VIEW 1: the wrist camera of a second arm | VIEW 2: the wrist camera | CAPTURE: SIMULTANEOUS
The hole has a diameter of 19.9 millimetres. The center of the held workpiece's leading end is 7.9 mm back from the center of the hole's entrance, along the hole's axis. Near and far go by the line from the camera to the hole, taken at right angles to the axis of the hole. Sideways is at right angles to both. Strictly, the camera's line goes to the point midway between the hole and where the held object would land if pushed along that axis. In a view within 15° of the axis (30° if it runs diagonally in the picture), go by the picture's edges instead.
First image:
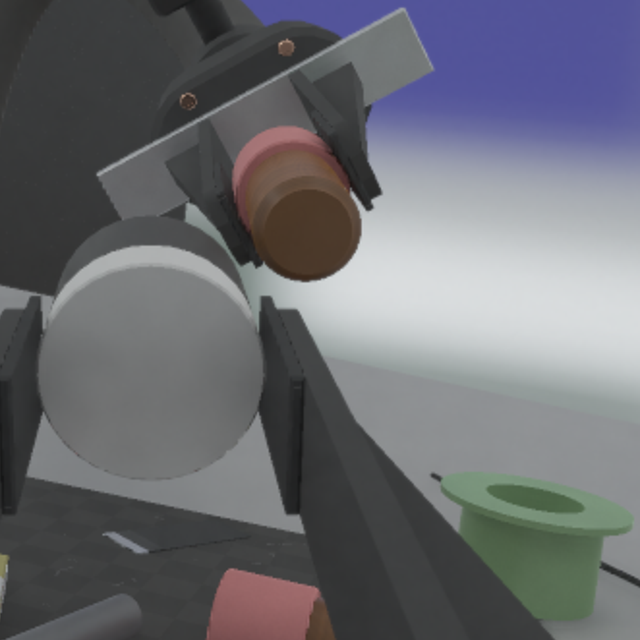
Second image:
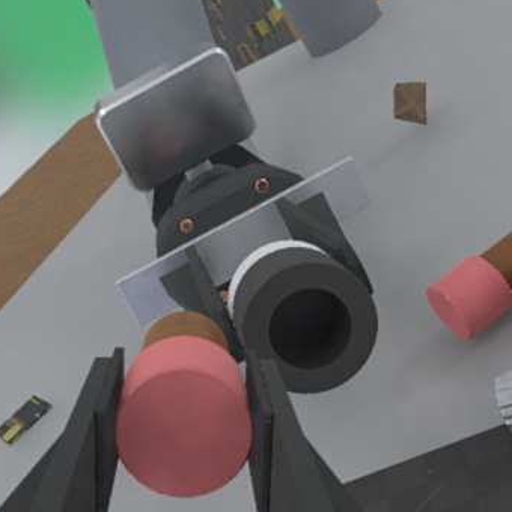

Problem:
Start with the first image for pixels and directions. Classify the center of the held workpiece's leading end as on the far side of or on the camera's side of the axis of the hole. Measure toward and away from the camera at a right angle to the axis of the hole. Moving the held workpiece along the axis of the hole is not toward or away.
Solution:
camera's side
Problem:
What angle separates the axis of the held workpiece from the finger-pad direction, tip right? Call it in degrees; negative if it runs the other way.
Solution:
0.0
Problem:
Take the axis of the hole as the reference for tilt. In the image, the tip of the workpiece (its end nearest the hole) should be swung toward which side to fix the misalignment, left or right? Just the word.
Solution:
right
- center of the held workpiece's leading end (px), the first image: [308, 232]
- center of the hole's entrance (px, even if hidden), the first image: [150, 308]
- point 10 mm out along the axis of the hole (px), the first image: [150, 292]
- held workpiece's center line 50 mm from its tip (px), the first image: [285, 179]
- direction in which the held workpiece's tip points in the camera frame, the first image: [-0.04, 0.27, -0.96]
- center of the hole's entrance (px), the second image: [310, 329]
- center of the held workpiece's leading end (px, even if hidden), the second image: [185, 350]
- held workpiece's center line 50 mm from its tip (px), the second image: [183, 431]
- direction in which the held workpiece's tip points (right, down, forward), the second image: [0.00, -0.25, 0.97]
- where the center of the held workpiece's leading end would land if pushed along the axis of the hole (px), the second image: [183, 341]
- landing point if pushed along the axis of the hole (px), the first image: [314, 242]
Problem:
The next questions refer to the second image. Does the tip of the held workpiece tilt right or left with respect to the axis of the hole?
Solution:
right
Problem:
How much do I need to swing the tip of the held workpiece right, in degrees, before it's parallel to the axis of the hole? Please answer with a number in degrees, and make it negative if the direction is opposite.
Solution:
-2.5
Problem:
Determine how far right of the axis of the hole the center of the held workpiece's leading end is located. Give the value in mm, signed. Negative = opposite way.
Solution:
-28.4
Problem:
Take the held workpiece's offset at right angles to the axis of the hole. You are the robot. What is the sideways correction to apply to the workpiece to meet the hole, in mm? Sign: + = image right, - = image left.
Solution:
+28.4 mm
